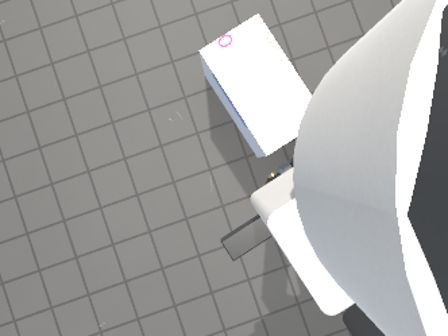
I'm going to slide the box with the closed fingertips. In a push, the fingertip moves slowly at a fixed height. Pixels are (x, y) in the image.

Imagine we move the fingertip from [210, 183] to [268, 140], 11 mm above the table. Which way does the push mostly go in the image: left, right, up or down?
right

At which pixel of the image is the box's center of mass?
[257, 94]

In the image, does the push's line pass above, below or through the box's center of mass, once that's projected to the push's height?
Below it

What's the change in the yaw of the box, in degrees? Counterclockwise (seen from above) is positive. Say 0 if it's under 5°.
40
